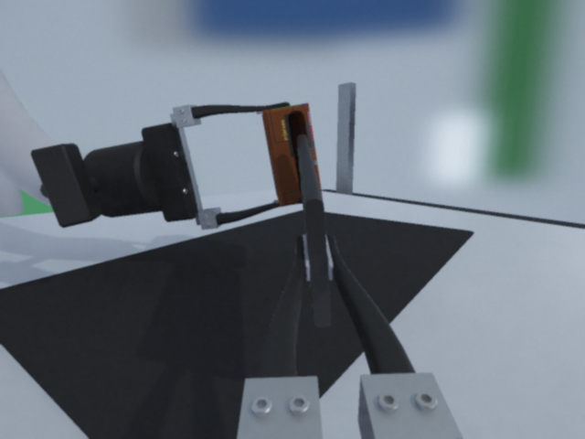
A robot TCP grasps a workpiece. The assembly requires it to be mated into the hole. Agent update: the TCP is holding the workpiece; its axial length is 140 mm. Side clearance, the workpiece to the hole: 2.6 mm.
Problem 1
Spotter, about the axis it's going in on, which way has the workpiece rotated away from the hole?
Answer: Clockwise

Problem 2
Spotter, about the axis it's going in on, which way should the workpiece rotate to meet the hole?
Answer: Counterclockwise

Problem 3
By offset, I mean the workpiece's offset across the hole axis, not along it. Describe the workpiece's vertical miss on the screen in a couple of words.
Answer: Too far down

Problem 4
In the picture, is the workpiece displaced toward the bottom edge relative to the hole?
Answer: Yes

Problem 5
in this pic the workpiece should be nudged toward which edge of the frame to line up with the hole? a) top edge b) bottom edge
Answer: a

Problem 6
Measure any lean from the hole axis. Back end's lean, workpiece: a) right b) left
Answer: b

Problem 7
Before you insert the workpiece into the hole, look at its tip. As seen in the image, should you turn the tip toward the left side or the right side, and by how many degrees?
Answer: The left side, 5 degrees

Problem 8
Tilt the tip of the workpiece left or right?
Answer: Left

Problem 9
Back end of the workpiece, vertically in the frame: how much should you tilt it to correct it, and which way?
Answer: 10°, up

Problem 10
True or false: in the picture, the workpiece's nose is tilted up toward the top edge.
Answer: True

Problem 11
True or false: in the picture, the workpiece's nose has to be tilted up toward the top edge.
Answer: False

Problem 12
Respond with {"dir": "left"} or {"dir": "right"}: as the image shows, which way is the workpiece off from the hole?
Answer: {"dir": "right"}

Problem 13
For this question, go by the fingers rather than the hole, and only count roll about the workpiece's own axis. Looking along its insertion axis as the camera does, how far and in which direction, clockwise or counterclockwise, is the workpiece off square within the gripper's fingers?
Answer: It's 3° counterclockwise off square in the fingers.
